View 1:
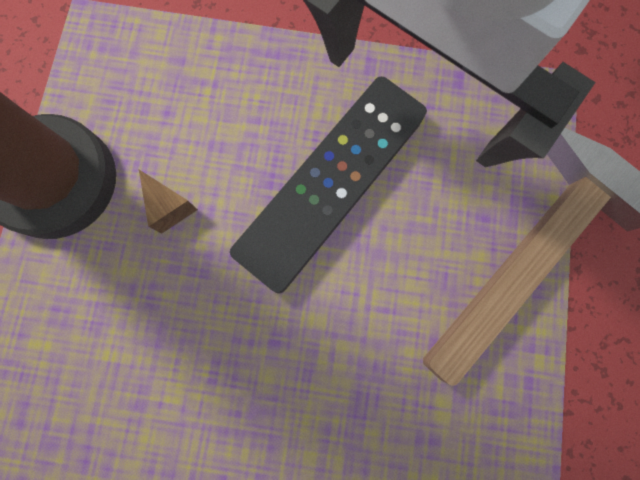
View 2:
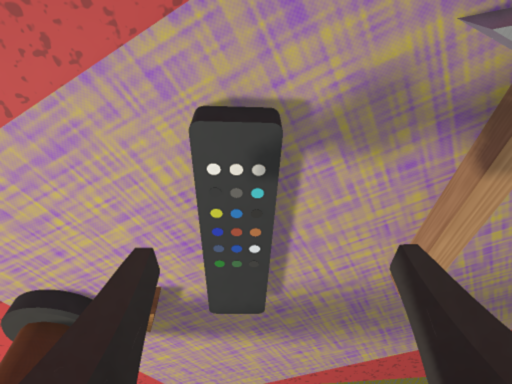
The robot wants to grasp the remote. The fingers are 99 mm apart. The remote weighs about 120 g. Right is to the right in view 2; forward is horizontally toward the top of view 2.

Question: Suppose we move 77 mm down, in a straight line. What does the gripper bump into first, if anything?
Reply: The table
